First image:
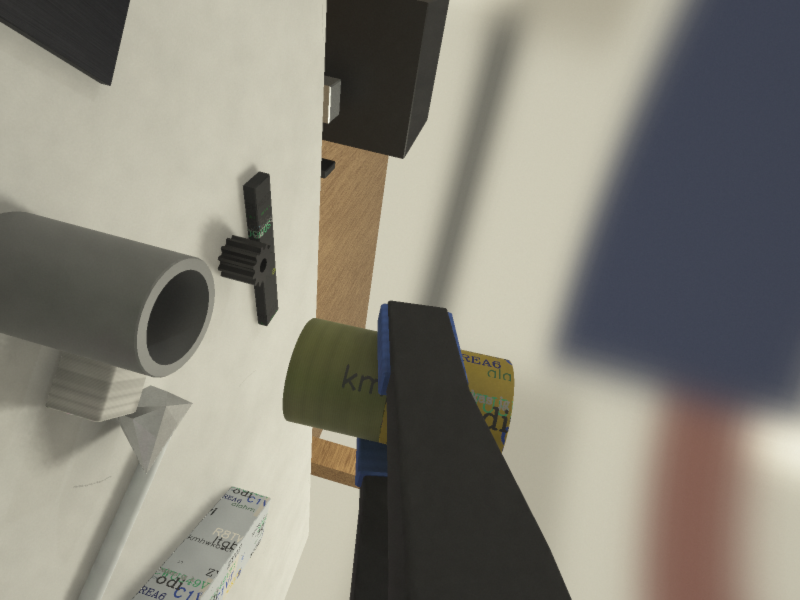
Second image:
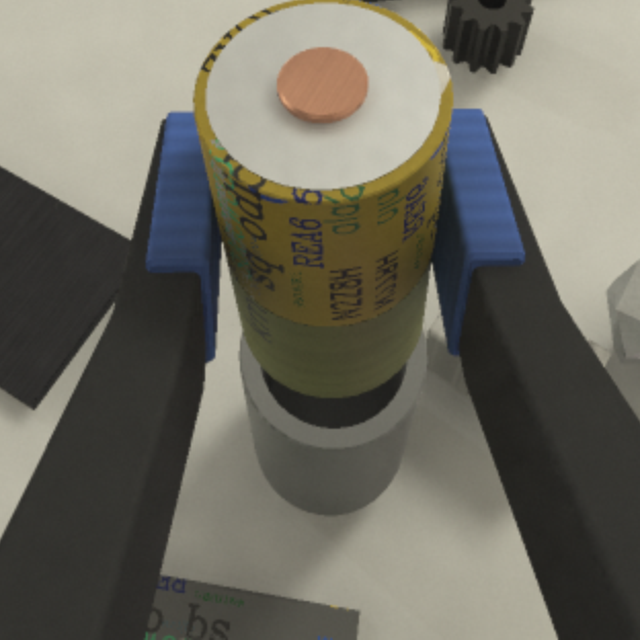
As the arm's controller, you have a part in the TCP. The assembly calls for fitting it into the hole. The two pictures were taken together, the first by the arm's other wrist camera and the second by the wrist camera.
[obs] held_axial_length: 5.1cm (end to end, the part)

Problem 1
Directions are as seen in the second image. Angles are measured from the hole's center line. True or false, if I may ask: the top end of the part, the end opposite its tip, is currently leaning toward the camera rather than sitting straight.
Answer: False

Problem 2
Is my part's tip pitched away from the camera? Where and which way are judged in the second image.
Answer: No.

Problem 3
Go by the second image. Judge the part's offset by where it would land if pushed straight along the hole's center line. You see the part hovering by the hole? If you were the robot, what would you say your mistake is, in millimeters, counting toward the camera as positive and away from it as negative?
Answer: +7 mm

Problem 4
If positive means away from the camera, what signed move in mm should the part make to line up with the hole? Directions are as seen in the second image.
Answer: +7 mm

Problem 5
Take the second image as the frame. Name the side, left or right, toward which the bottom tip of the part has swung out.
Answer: right

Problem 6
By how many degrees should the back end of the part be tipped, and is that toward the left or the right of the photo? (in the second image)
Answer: 2.0°, toward the right.

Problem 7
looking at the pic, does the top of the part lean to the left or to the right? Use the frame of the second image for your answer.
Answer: left
